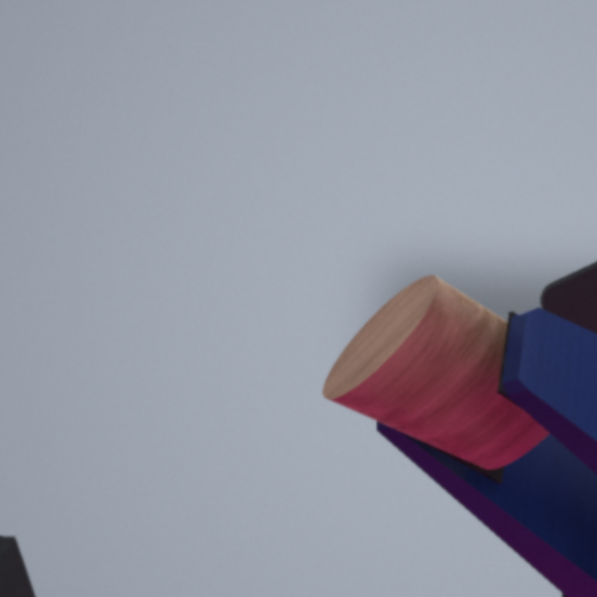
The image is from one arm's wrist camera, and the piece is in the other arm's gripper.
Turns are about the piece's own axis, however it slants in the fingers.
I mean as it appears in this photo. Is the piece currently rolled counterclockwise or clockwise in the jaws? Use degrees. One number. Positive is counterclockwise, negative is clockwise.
+30
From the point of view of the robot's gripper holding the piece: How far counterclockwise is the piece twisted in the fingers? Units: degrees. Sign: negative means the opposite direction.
-30
